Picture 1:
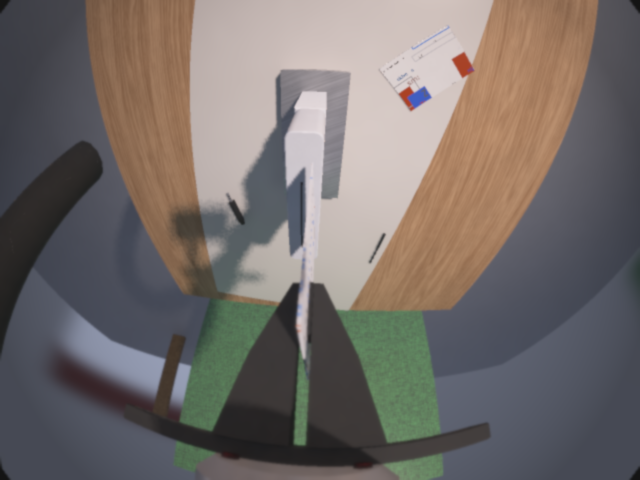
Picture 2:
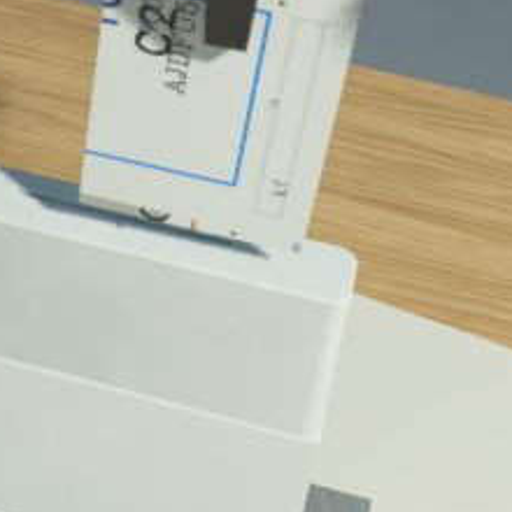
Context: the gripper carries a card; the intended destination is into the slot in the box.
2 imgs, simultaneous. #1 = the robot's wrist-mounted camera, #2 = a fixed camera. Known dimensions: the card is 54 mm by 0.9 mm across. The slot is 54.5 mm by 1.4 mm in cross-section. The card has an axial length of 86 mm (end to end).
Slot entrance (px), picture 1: (301, 218)
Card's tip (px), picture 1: (313, 206)
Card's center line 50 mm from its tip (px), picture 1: (309, 277)
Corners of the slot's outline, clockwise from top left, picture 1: (300, 183), (302, 183), (302, 246), (300, 246)
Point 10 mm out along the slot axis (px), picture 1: (300, 229)
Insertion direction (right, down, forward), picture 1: [0.03, -0.71, 0.70]
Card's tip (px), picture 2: (188, 227)
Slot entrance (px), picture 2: (124, 218)
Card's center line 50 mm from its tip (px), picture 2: (220, 58)
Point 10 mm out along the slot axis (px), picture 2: (128, 187)
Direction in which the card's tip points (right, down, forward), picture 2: [-0.11, 0.83, 0.55]
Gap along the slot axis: 8.6 mm
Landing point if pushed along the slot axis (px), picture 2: (184, 254)
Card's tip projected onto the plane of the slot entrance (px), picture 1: (314, 197)

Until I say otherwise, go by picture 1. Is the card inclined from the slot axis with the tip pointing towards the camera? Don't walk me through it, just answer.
No

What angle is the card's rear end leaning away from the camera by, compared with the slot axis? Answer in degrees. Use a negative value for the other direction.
-2

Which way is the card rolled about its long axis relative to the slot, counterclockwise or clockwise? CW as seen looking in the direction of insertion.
Counterclockwise

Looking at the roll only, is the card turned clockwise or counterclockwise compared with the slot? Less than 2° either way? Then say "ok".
Counterclockwise

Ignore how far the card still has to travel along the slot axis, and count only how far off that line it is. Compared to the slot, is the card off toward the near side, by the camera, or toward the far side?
Toward the near side, 17.6 mm.

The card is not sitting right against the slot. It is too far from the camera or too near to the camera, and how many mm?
Too near to the camera, by 17.6 mm.

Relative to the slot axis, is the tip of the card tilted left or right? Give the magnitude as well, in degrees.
0°

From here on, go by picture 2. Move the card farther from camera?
Yes
